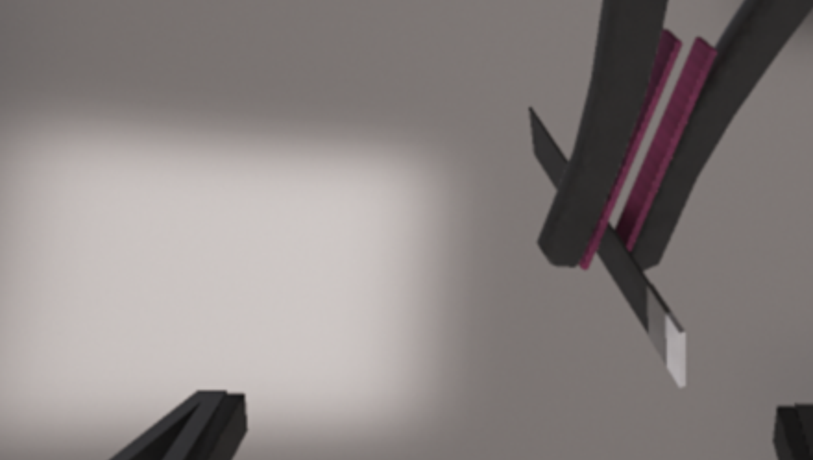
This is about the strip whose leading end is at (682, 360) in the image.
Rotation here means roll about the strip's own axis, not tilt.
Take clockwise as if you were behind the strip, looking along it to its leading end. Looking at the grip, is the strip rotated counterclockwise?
No
